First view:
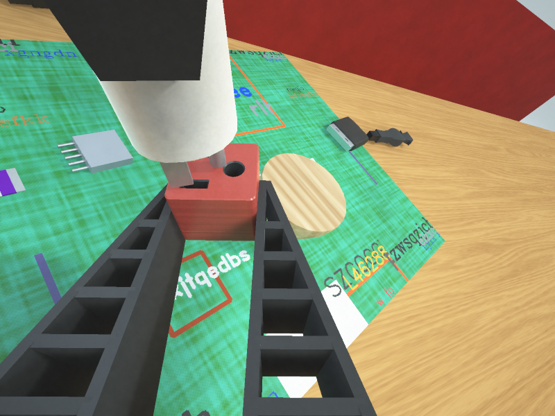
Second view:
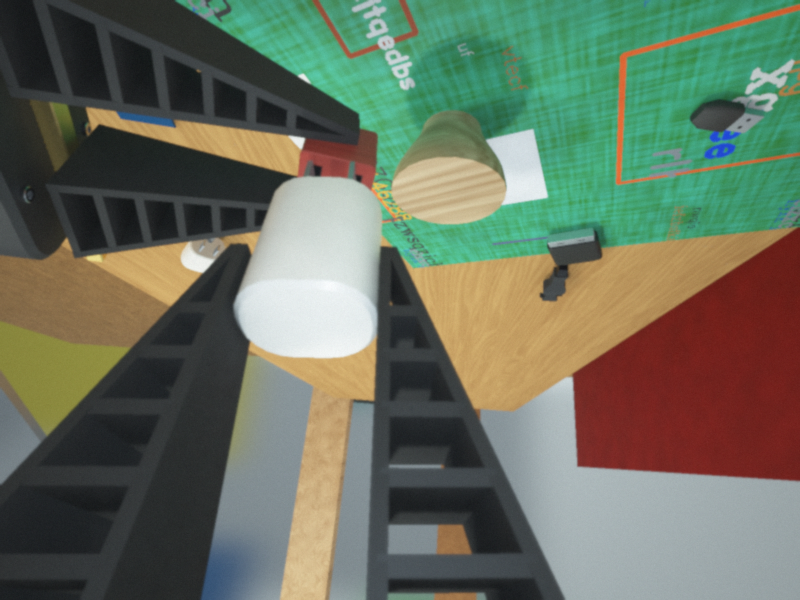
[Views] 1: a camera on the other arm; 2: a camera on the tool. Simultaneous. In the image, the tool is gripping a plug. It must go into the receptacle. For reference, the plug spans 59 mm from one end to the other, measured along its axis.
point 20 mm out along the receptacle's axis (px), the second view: (326, 232)
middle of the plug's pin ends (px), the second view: (333, 184)
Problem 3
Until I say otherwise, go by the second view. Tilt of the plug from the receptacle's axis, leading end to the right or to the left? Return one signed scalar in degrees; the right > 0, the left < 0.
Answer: 0
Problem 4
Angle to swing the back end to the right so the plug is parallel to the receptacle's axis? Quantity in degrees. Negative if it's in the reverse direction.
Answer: 0
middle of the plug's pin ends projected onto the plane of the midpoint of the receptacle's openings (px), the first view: (199, 168)
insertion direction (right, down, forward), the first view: [-0.02, 0.58, 0.81]
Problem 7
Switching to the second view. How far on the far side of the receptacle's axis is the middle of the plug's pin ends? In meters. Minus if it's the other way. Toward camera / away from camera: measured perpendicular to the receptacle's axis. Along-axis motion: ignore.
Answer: -0.0045
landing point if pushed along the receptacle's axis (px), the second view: (334, 182)
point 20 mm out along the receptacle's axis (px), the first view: (202, 112)
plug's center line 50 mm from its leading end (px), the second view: (312, 297)
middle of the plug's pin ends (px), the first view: (199, 166)
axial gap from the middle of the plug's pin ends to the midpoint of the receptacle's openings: 0.0010 m
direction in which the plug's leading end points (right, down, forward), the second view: [-0.01, -0.72, 0.69]
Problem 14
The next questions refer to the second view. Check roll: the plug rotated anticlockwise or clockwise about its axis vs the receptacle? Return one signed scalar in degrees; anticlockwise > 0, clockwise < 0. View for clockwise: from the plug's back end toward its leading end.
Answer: +13
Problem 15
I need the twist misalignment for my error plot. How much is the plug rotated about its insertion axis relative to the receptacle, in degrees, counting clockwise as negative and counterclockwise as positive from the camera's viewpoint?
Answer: 13°
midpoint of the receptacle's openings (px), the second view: (333, 194)
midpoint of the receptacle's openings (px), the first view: (214, 168)
